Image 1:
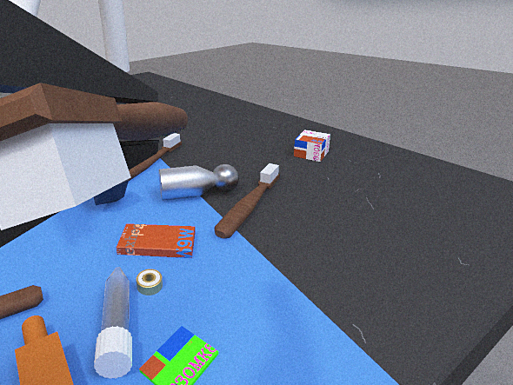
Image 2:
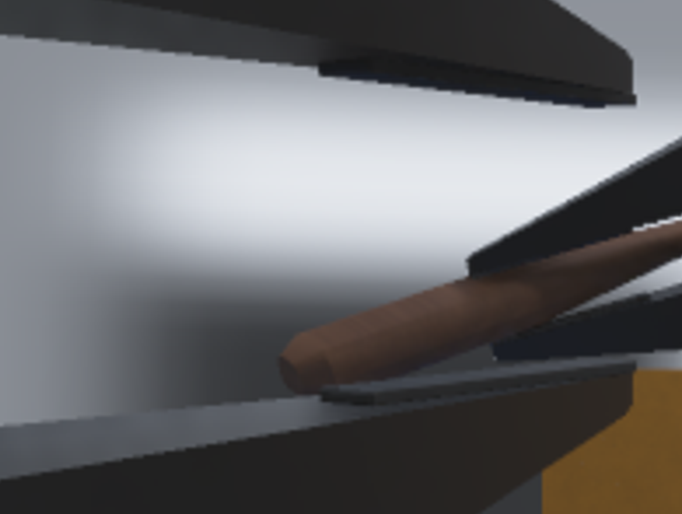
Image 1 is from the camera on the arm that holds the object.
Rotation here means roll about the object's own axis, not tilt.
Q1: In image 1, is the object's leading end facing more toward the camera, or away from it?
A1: Away

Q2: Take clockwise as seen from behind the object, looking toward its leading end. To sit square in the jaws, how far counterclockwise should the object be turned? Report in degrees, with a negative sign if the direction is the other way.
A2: -19
